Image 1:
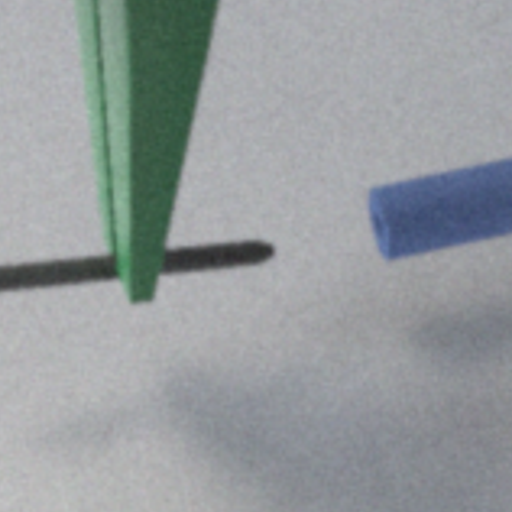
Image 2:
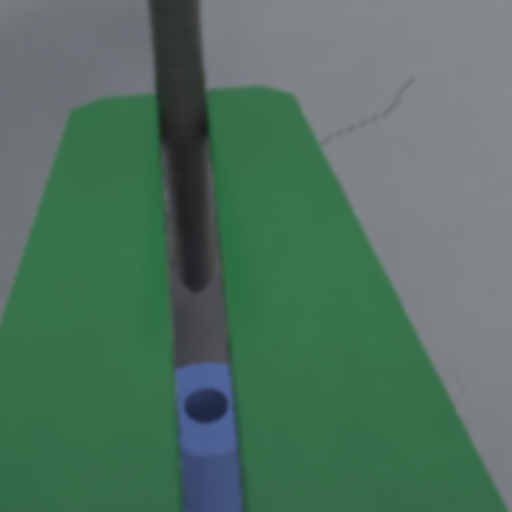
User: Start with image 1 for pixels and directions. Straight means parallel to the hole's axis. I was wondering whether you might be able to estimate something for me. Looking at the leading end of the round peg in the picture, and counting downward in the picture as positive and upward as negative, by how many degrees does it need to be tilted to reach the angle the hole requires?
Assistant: -6°

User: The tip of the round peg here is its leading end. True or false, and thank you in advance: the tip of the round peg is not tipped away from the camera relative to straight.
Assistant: False

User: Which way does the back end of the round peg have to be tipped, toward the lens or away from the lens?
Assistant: Away from the lens
